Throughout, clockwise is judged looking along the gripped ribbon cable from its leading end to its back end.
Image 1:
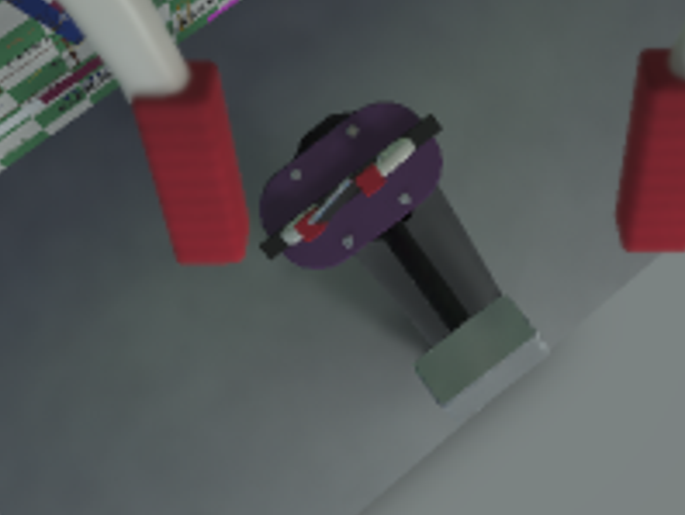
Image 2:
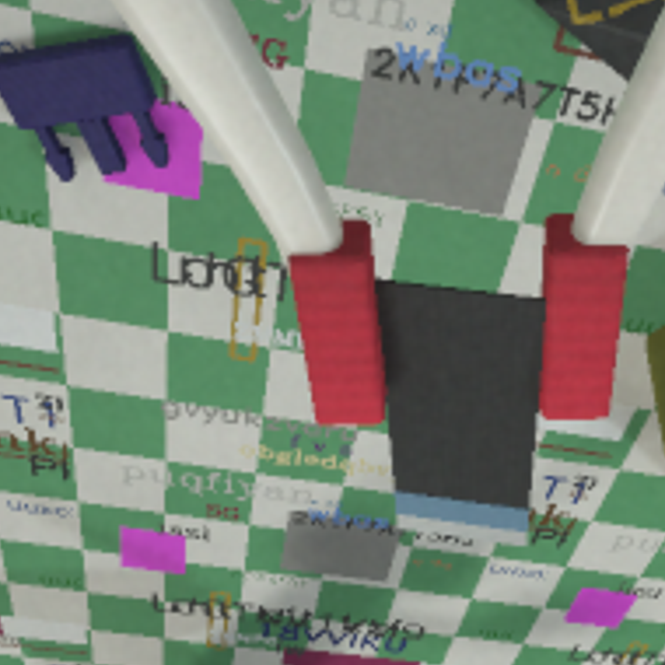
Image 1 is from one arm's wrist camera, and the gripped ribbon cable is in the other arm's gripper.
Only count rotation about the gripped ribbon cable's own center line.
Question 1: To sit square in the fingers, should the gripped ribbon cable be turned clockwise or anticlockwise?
clockwise
